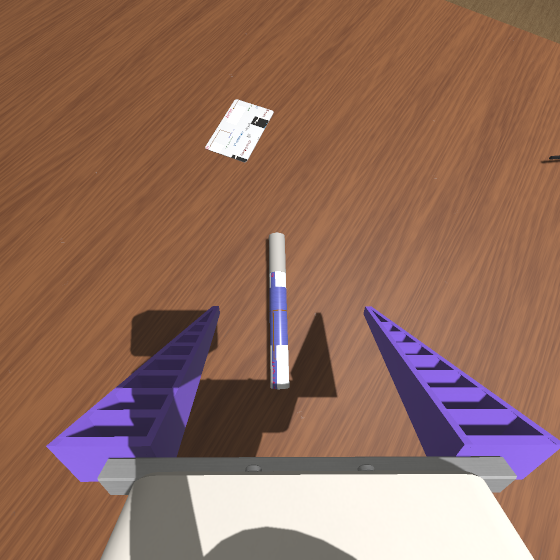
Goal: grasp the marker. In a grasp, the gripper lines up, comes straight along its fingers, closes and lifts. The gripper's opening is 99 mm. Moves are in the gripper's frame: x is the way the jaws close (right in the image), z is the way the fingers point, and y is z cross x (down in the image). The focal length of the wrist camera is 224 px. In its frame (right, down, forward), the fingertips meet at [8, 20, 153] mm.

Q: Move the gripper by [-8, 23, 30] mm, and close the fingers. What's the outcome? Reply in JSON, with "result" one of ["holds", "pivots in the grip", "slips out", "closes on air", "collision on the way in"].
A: {"result": "closes on air"}

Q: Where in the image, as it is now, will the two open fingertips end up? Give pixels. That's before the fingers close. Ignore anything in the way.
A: [221, 310] and [337, 310]

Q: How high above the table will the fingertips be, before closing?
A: 24 mm

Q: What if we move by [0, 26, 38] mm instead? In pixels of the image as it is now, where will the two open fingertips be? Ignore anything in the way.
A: [232, 307] and [344, 307]

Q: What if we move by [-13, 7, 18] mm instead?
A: [208, 302] and [337, 302]

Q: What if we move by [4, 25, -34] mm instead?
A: [218, 377] and [382, 377]
